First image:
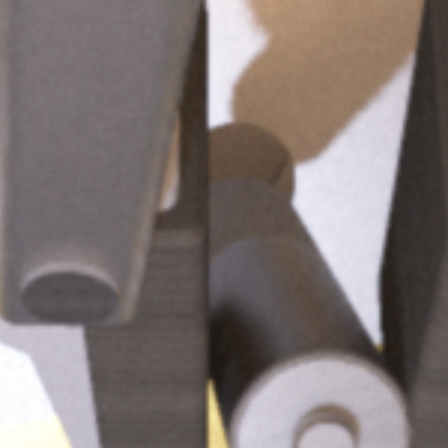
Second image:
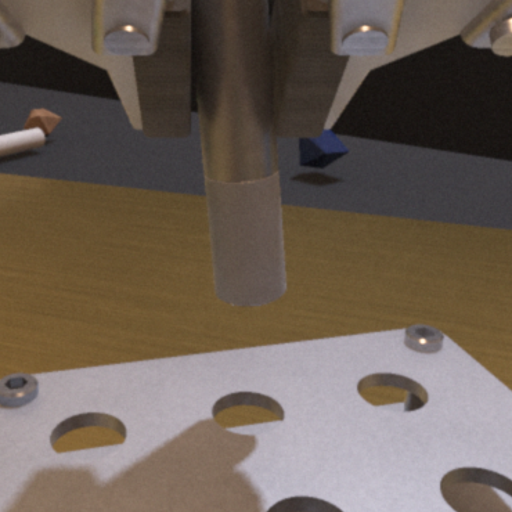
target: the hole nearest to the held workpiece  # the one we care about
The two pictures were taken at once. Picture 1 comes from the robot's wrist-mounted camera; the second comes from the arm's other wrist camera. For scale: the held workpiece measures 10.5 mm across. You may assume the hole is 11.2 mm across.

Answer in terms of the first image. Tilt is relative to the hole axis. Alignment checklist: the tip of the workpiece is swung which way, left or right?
left

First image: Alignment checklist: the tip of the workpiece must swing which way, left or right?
right
